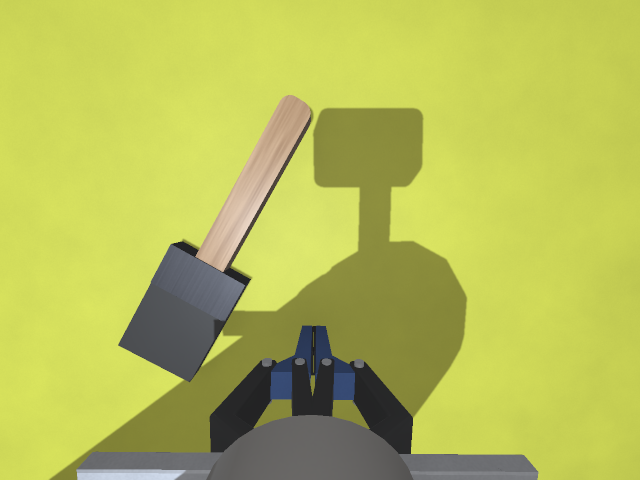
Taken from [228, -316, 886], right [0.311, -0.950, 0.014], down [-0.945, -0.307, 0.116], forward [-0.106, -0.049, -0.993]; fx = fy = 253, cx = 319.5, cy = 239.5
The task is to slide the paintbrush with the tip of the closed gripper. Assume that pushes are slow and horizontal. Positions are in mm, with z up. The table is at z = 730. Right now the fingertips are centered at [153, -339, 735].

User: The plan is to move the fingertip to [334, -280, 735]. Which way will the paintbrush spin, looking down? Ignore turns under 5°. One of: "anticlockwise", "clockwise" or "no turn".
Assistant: no turn

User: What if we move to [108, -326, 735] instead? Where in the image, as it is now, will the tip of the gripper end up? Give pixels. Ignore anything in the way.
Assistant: [273, 392]

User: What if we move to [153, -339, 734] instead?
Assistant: [313, 334]

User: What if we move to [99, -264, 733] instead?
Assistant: [177, 376]
